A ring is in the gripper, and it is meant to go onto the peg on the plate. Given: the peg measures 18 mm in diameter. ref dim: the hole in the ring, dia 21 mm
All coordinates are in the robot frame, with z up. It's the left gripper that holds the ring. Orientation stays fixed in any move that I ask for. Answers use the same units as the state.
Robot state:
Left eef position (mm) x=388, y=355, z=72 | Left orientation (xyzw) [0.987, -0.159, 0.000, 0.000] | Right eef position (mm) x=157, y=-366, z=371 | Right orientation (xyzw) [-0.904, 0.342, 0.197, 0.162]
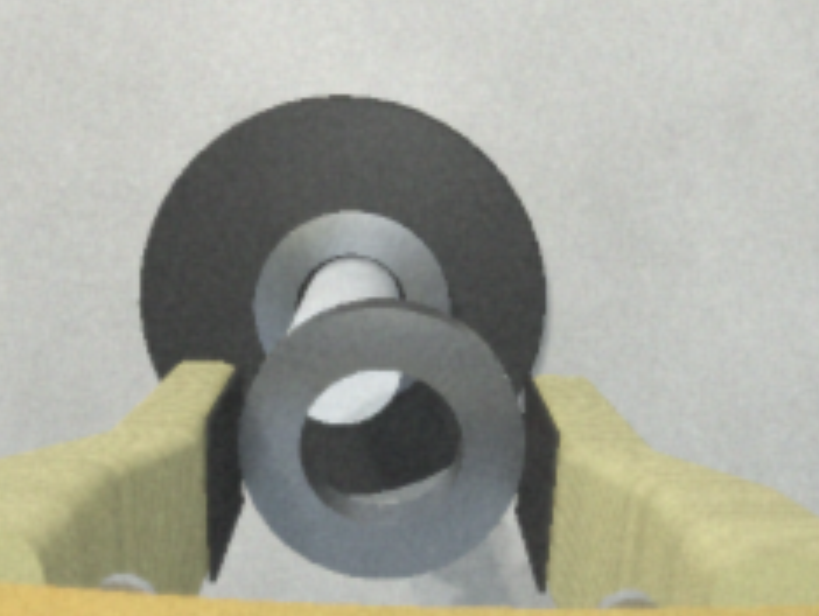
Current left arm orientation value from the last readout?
[0.987, -0.159, 0.000, 0.000]
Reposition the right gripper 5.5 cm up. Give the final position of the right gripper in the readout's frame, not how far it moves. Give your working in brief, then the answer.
Now at x=157, y=-366, z=371
Move by x=0, y=0, z=55
x: 157 + 0 = 157
y: -366 + 0 = -366
z: 371 + 55 = 426
Answer: x=157, y=-366, z=426
